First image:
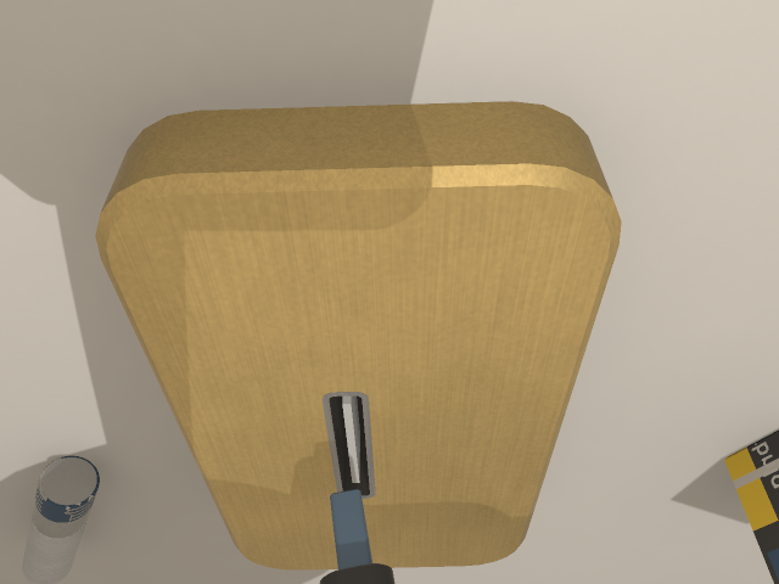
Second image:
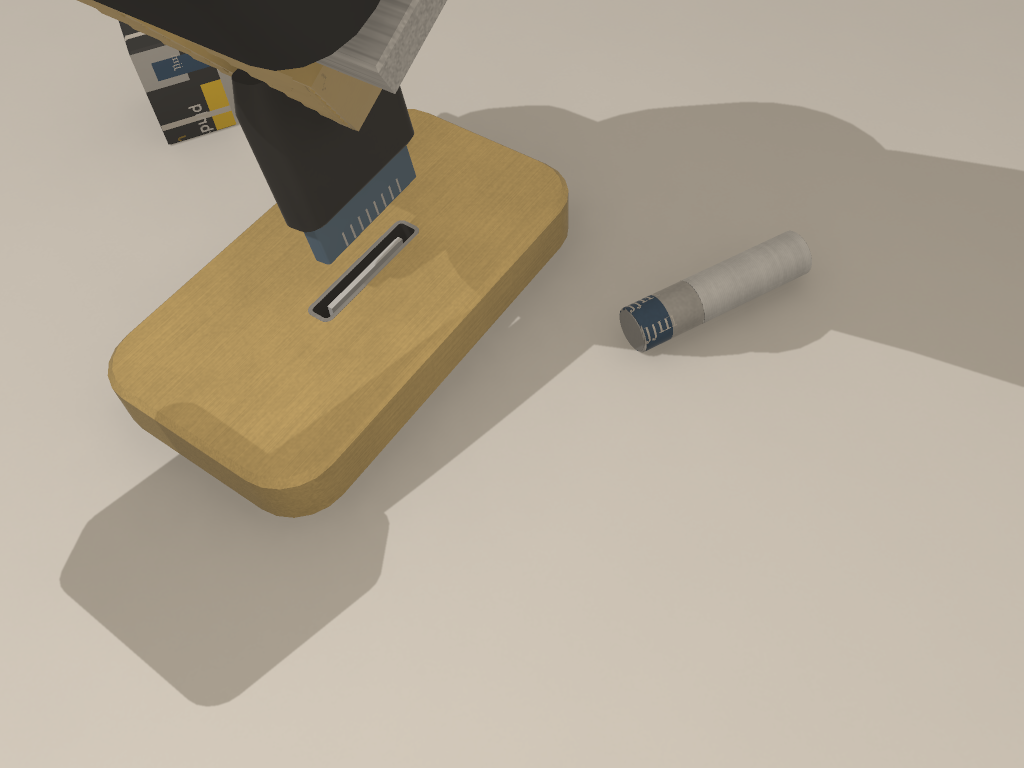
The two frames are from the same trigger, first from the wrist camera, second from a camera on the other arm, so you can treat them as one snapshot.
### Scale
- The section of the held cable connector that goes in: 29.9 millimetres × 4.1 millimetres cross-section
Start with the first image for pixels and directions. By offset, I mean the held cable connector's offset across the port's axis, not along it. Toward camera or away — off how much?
4.5 mm away from the camera.
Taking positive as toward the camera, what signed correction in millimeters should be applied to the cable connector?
+4.5 mm
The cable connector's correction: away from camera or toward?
Toward the camera.
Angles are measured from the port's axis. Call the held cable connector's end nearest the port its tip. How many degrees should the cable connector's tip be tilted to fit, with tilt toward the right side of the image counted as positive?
8°
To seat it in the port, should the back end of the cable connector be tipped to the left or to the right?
left
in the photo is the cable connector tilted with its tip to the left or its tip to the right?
left
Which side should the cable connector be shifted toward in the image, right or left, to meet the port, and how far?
Left, 0.6 mm
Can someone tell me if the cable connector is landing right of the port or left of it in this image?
It's landing right of it.
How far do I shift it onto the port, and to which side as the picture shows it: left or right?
0.6 mm to the left
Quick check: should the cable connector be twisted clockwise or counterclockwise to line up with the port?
clockwise
